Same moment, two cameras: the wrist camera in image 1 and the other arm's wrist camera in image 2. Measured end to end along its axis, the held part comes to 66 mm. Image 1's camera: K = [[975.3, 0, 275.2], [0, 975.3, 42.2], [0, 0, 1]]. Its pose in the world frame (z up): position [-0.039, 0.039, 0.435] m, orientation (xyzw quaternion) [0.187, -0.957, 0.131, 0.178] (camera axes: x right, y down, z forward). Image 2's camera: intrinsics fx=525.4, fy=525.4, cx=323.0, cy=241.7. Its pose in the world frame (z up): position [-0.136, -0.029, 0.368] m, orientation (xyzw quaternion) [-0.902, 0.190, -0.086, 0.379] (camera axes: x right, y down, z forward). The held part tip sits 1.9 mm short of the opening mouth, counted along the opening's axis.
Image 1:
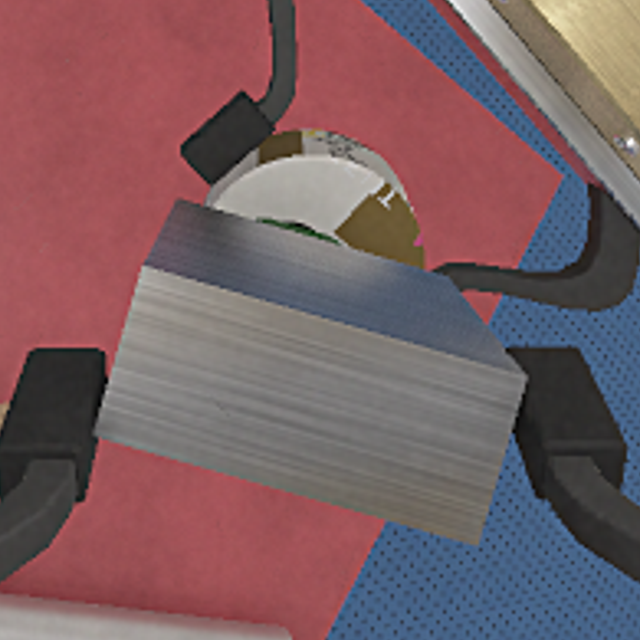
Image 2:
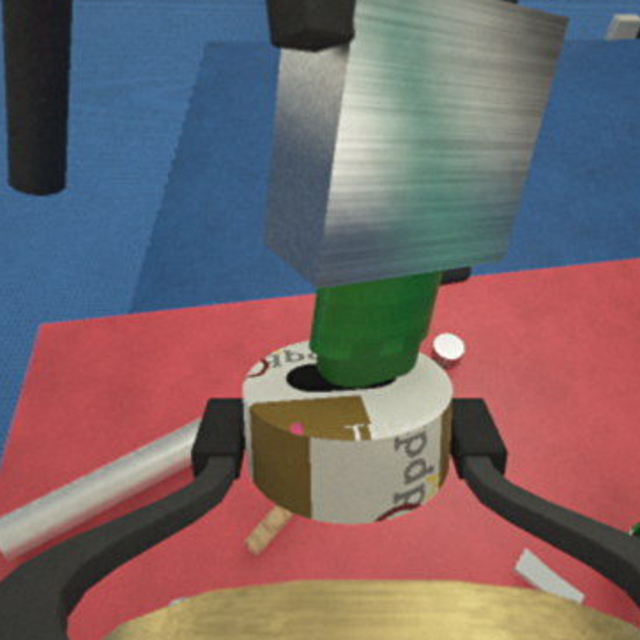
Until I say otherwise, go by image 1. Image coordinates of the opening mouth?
[311, 273]
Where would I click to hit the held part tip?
[290, 259]
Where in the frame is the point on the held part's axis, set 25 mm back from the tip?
[295, 299]
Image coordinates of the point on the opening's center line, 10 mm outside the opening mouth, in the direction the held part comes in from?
[314, 299]
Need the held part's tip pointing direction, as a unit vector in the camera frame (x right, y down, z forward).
[-0.02, 0.00, 1.00]
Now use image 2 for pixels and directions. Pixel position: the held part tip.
[366, 364]
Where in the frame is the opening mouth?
[341, 375]
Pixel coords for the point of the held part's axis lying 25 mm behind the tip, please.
[389, 245]
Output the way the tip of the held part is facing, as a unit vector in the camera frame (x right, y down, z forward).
[-0.13, 0.93, 0.35]
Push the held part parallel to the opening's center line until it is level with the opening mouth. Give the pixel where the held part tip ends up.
[366, 373]
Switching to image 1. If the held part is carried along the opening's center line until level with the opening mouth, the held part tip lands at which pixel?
[289, 255]
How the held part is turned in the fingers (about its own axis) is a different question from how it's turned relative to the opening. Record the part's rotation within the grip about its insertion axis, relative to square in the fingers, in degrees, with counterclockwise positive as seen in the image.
-16°
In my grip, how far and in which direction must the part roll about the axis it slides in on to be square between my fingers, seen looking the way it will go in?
16° counterclockwise
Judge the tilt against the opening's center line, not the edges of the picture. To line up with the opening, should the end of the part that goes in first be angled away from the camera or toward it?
toward
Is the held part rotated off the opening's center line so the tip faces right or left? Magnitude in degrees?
1° left
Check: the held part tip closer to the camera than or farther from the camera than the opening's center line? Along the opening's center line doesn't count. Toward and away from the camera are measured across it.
Closer
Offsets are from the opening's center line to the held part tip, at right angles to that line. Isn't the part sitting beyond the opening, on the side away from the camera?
No
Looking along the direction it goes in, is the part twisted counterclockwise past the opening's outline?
Yes.
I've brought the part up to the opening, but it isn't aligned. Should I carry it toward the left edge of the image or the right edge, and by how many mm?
The right edge, 3 mm
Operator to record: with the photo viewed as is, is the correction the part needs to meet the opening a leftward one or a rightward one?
Rightward
